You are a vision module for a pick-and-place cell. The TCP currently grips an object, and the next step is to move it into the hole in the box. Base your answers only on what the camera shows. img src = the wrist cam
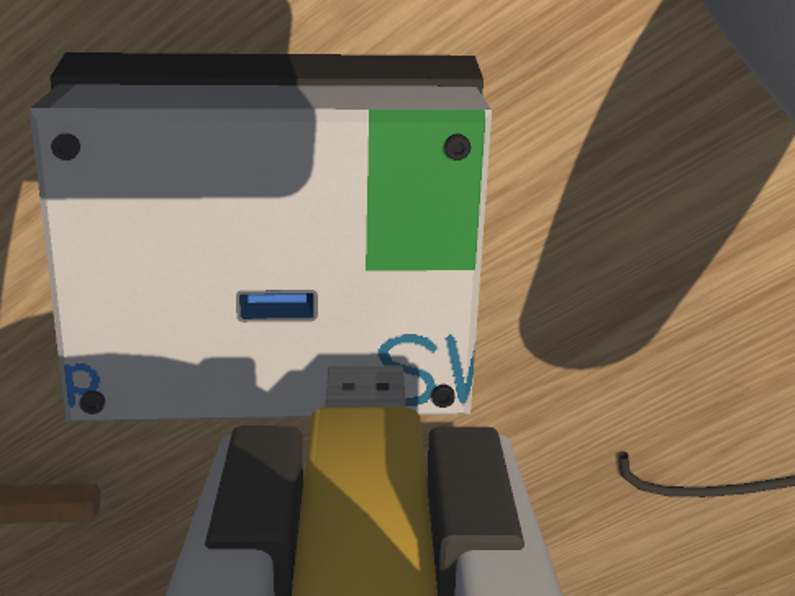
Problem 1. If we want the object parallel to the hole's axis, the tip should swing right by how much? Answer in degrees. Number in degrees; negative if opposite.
-3.1
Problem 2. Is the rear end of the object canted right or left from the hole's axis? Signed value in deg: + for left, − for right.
3.1
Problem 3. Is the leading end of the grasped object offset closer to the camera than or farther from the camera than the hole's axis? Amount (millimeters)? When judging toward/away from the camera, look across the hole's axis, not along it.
8.8 mm farther
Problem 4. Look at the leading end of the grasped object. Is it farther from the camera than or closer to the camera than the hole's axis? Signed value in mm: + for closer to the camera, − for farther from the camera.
-8.8
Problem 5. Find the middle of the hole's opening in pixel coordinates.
(277, 305)
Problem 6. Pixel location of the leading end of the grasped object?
(365, 377)
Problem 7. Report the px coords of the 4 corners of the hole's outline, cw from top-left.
(239, 293), (314, 292), (314, 318), (240, 319)
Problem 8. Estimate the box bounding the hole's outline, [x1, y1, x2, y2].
[239, 292, 314, 319]
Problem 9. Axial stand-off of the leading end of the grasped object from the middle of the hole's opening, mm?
7.3 mm
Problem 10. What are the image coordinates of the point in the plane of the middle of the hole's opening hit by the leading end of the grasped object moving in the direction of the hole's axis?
(363, 350)
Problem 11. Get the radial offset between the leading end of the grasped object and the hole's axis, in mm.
17.0
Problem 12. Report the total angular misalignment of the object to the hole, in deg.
3.2
